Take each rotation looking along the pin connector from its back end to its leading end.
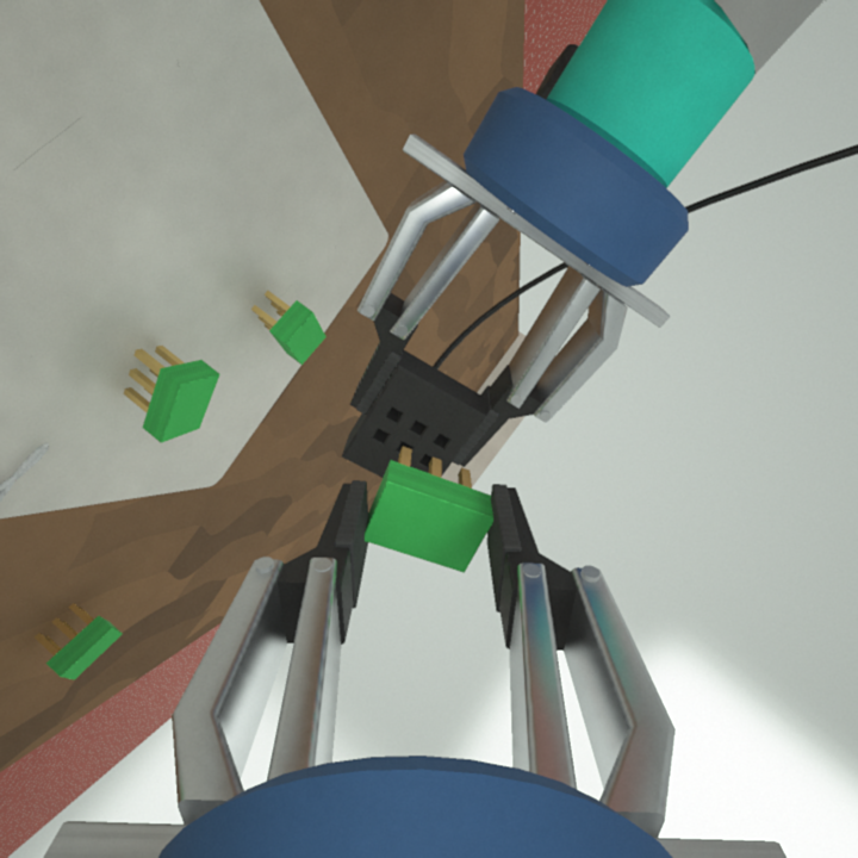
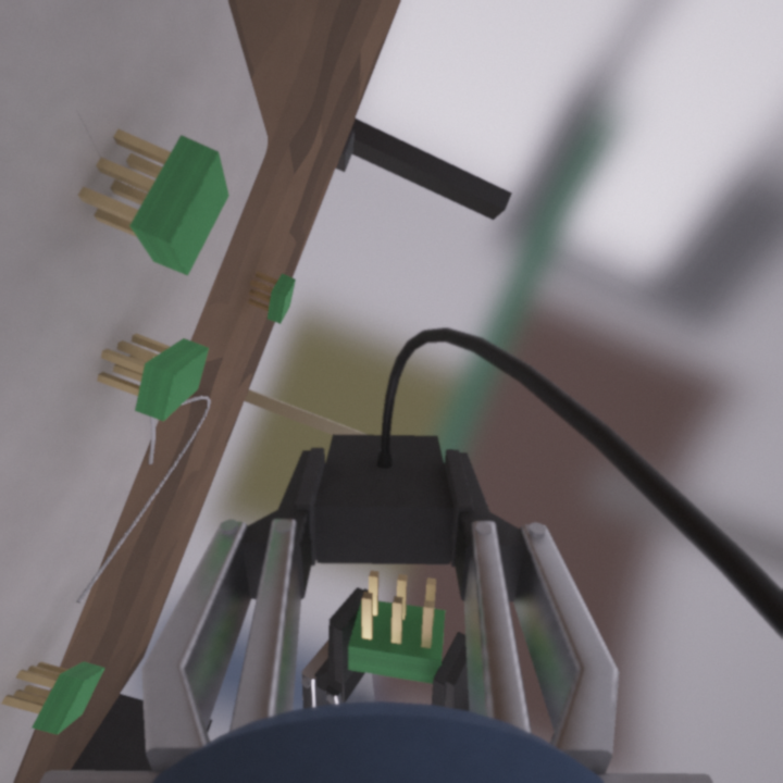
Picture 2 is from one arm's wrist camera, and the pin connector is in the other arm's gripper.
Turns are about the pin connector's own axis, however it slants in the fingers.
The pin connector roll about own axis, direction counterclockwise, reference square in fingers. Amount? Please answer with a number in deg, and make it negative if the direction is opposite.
-21

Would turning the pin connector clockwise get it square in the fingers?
no
